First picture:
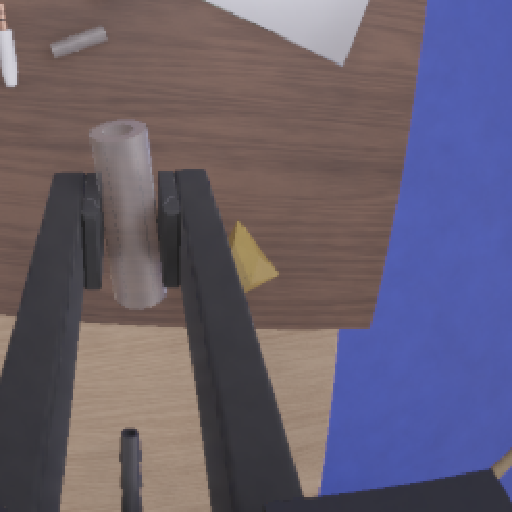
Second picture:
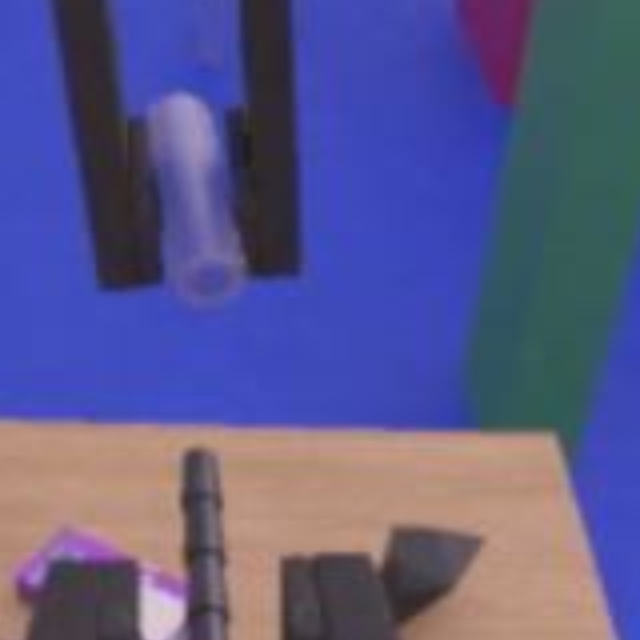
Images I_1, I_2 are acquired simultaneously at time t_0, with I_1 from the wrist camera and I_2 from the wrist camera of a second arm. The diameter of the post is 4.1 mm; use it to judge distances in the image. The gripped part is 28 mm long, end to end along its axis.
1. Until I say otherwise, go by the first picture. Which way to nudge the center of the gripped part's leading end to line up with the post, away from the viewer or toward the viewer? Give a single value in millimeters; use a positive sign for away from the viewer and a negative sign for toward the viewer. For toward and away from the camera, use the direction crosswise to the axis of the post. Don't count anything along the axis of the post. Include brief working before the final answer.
The first picture: leading end at (140,295), post at (129,432)
The second picture: leading end at (210,283), post at (199,458)
Let g be the gap along the axis, d the offset away from the first picture's camera, and s the offset to the right in the first picture
s ≈ 2.2 mm
In the first picture it looks 21.9 mm out along the axis: 0.79 g + 0.62 d - 0.01 s = 21.9
In the second picture it looks 19.3 mm out along the axis: 0.73 g - 0.68 d + 0.03 s = 19.3
Solving: g = 27.1 mm, d = 0.8 mm
Final answer: -0.8
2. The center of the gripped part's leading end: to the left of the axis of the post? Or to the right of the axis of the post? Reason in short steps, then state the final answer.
Leading end at (140,295), post at (129,432)
Gap along the axis ≈ 27.1 mm
Pushed straight on, it lands at (142,429)
Its miss has a component of 12.8 px to the right
Scale that way ≈ 5.79 px/mm
Offset = 12.8 / 5.79 = 2.2 mm
Final answer: right
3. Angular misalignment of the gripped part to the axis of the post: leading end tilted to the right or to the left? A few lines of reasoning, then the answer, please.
Leading end at (140,295)
20 mm back along its center line: (125,183)
If it were straight, that would be at (138,176)
The difference has a component of 13.0 px to the left
At about 6.77 px/mm, that's 13.0 / 6.77 = 1.9 mm
Its rear end leans asin(1.9 / 20) = 5° that way, so its leading end points to the right
Final answer: right
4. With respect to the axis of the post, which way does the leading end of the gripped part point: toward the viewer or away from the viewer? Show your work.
Leading end at (140,295)
20 mm back along its center line: (125,183)
If it were straight, that would be at (138,176)
The difference has a component of 5.1 px toward the viewer
At about 2.1 px/mm, that's 5.1 / 2.1 = 2.4 mm
Its rear end leans asin(2.4 / 20) = 7° that way, so its leading end points away from the viewer
Final answer: away
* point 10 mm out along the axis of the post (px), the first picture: (128,387)
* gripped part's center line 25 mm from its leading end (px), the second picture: (180,137)
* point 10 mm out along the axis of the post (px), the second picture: (195,385)
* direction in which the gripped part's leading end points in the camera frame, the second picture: [0.13, 0.76, -0.64]
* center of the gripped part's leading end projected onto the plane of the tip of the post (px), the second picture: (223,463)
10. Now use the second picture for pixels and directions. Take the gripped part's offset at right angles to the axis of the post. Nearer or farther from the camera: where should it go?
nearer
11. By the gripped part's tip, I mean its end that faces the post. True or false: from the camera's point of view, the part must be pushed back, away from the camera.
False
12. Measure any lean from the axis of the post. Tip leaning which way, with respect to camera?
Away from the camera.
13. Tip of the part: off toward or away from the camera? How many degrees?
Away, 7°
